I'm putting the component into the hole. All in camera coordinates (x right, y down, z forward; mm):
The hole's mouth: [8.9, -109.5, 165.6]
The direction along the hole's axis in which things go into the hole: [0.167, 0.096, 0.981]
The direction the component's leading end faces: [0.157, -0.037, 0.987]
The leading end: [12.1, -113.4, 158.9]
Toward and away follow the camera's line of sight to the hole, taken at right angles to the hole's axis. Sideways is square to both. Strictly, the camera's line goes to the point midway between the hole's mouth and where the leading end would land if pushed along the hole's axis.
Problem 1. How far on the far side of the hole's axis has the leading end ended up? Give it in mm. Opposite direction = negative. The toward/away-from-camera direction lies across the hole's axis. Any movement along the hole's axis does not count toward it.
2.7
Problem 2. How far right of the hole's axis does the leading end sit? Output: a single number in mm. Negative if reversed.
4.6
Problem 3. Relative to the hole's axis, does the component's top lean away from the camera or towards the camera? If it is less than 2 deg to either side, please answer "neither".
towards
